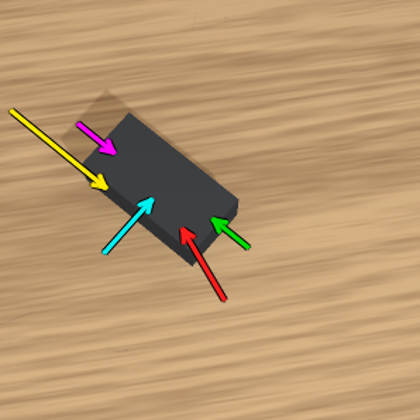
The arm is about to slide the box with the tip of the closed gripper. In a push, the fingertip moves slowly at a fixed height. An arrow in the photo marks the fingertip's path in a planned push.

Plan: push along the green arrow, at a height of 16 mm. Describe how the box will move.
It slides along with almost no turn.
